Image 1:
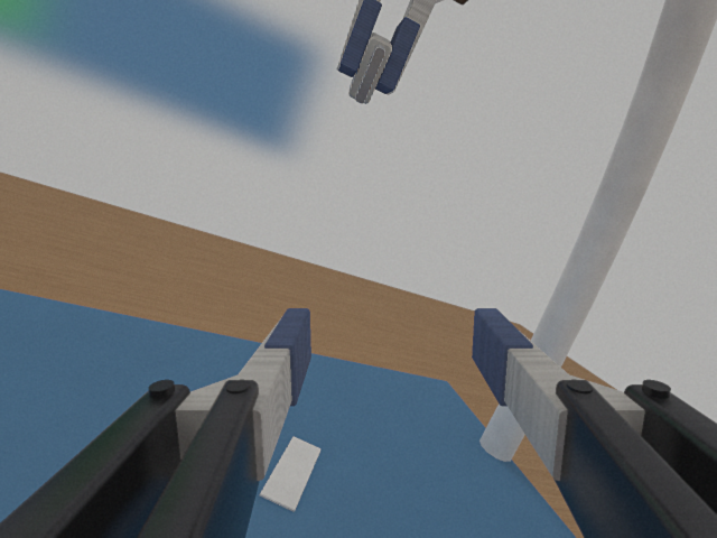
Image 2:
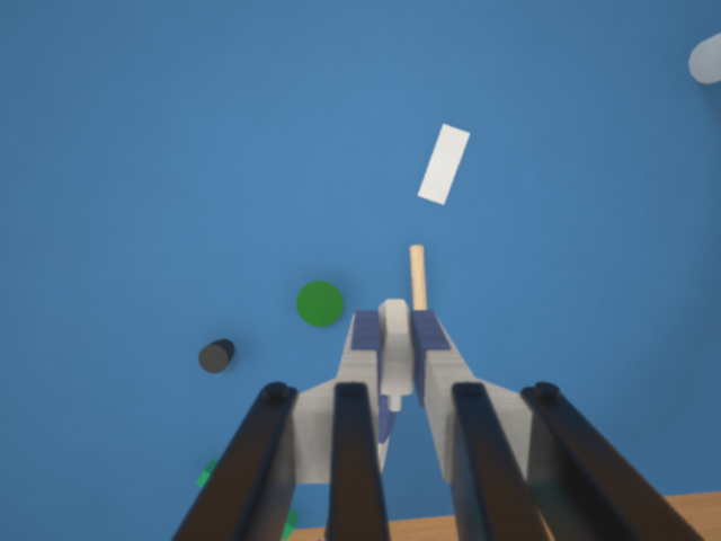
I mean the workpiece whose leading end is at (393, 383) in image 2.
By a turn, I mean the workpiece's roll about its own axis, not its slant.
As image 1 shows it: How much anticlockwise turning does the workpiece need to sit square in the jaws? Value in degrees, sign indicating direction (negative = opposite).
0
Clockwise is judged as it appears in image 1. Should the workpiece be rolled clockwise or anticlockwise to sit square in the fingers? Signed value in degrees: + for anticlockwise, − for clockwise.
0
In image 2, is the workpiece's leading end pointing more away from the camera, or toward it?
away
